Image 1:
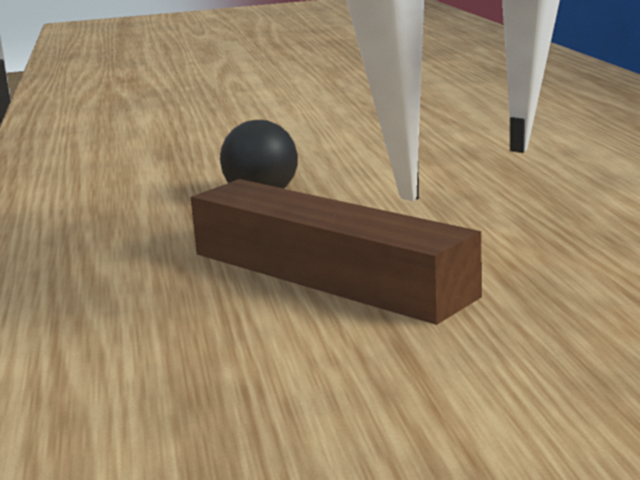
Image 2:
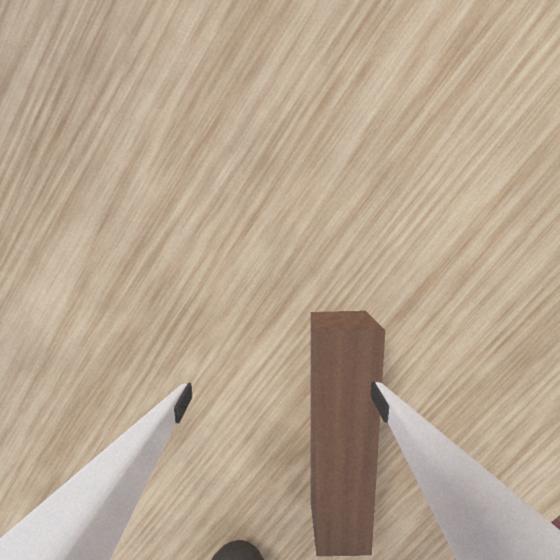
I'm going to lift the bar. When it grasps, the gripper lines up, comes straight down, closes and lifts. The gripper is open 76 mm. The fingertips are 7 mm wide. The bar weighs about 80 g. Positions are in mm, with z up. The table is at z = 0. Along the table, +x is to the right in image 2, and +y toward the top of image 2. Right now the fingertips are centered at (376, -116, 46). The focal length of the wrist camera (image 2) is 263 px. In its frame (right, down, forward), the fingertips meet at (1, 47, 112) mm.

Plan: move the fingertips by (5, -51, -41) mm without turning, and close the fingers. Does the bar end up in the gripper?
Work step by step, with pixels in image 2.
Open fingertips: (228, 422) and (350, 421)
Their height above the table: 5 mm
Way in: a finger hits the bar at (364, 449).
Answer: No.

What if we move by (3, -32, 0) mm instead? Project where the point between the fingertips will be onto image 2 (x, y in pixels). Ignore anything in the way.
(288, 452)

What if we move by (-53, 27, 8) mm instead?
(141, 336)
